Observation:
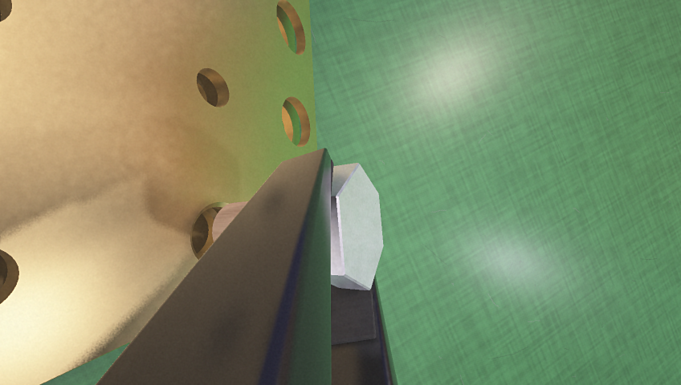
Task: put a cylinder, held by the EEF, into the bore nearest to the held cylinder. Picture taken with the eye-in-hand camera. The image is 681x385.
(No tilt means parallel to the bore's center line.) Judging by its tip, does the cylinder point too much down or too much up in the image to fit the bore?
down
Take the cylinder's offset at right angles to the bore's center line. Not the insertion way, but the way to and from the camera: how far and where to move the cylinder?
1 mm closer to the camera
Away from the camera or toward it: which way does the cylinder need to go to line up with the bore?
toward
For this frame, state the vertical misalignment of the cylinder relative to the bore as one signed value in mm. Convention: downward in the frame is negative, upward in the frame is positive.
+2 mm
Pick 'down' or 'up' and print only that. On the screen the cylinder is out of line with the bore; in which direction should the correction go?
down
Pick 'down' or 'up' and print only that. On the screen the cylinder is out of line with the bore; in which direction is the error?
up
